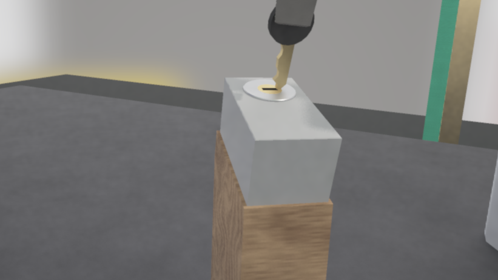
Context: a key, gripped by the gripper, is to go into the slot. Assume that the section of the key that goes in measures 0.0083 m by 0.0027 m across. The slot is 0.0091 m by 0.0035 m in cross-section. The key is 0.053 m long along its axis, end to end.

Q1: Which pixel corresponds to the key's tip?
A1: [277, 87]
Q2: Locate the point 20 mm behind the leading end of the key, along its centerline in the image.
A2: [284, 57]
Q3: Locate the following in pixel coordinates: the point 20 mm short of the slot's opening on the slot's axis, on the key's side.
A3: [274, 56]
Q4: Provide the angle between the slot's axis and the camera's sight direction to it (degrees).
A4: 68
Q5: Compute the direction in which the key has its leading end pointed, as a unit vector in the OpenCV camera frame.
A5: [-0.12, 0.82, 0.56]
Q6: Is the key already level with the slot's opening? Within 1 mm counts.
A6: yes
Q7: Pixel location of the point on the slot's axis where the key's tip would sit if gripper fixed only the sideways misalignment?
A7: [269, 88]
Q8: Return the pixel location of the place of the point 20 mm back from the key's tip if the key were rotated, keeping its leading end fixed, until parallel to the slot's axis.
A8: [282, 55]
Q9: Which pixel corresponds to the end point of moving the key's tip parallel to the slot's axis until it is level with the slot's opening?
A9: [277, 88]
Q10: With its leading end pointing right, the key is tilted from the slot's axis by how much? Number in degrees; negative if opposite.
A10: -3
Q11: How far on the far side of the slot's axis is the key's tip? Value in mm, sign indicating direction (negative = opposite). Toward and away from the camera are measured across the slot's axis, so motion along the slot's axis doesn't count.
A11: 2.6
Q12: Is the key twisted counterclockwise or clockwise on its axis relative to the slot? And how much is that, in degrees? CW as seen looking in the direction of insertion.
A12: Unclear from this view: somewhere between 13 degrees clockwise and 20 degrees counterclockwise. I'd look again from closer, or from another side.
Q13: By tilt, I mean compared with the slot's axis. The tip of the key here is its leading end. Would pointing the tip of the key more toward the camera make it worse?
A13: No
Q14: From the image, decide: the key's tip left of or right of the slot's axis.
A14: right
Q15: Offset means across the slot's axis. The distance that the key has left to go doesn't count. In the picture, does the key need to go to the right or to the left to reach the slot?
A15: It needs to go to the left.
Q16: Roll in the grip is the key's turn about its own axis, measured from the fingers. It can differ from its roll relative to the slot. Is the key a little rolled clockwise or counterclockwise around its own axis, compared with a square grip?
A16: counterclockwise
